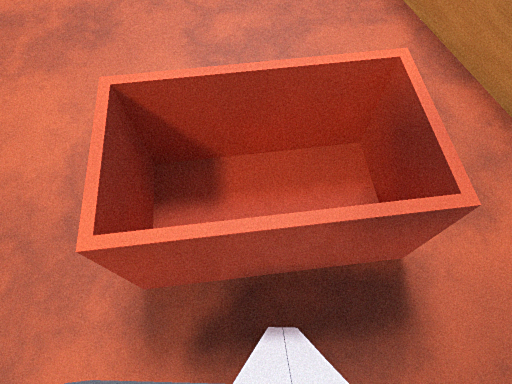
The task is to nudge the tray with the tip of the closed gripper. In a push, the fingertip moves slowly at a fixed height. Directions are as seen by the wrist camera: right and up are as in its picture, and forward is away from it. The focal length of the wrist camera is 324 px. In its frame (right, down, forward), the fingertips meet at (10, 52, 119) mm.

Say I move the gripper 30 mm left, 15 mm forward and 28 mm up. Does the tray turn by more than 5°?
Yes.

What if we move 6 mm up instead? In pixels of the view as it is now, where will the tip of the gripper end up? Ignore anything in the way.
(282, 317)

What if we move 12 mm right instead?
(315, 334)

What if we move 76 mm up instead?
(282, 125)
